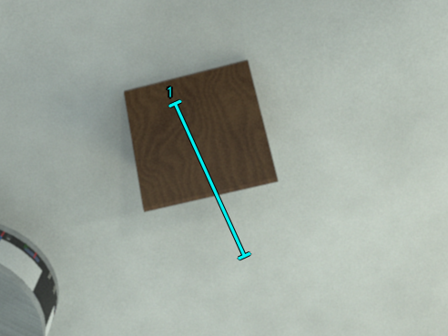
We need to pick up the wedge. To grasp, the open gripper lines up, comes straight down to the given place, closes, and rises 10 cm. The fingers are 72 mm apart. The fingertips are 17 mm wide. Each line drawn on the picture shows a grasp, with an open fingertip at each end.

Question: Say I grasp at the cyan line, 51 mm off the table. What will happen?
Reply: The fingers miss it, and close on air.
